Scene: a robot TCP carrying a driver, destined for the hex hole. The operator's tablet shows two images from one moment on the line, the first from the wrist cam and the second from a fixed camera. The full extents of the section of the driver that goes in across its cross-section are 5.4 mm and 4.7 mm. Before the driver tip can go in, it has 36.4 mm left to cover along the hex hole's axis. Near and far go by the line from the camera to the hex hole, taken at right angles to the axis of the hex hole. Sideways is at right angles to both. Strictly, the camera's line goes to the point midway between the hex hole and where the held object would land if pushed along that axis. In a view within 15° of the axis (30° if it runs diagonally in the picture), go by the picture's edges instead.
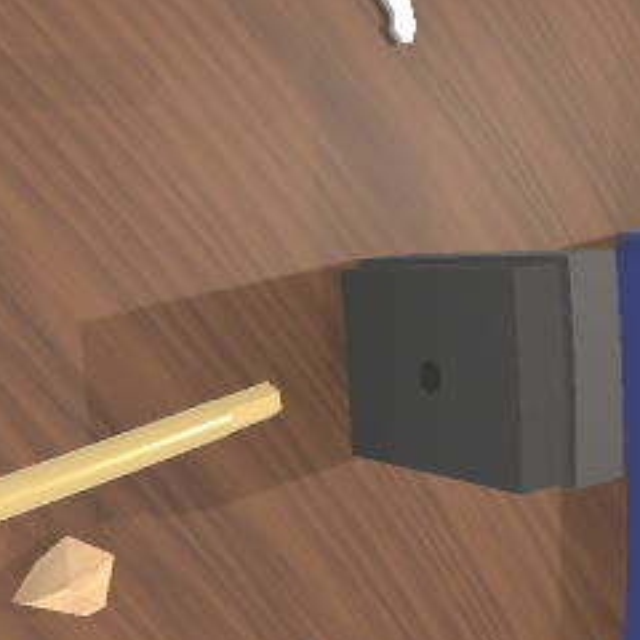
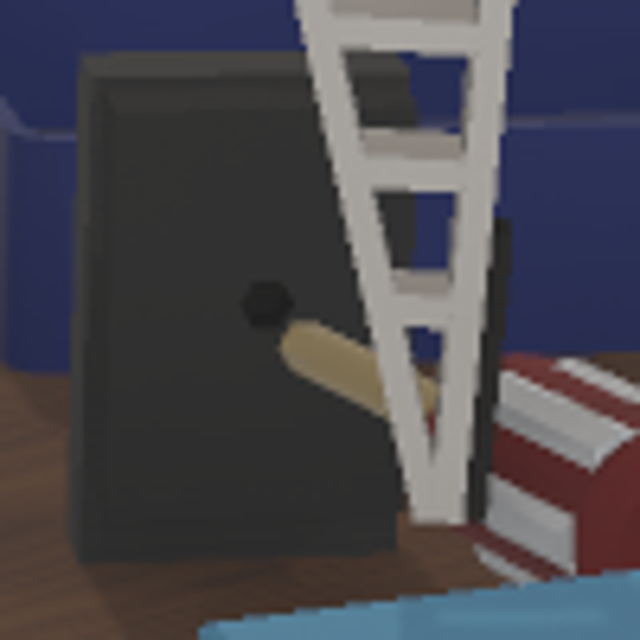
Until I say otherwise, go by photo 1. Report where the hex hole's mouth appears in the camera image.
(429, 376)

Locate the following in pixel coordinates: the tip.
(271, 398)

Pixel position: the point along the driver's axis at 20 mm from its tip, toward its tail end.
(166, 438)

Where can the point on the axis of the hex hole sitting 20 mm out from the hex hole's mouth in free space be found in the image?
(338, 392)

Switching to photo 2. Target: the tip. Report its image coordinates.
(302, 345)

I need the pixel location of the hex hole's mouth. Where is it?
(267, 304)

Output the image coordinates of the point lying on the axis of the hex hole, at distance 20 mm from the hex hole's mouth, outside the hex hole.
(294, 352)

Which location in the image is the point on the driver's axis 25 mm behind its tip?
(374, 381)

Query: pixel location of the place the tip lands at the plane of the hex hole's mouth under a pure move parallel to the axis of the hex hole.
(252, 259)

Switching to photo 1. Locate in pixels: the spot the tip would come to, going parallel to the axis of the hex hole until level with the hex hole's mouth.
(449, 367)

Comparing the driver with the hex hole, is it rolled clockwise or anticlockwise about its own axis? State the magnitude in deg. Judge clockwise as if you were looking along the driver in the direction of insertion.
Unclear from this view: probably between 13° clockwise and 19° anticlockwise. A closer look or another angle would help.

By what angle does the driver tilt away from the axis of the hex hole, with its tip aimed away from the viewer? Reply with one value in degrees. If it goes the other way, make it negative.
5

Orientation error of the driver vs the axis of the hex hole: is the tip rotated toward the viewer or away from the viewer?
away

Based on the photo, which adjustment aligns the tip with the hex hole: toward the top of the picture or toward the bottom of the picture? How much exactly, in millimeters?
0.9 mm down

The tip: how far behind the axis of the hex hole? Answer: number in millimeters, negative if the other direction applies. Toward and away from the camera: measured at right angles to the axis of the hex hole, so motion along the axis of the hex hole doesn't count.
-5.5

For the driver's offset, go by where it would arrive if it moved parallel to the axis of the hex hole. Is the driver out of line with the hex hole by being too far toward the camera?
Yes

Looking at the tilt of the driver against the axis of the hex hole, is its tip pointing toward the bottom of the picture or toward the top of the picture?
up

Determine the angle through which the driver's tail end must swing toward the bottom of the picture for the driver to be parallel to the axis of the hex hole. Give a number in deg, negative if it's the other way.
-9
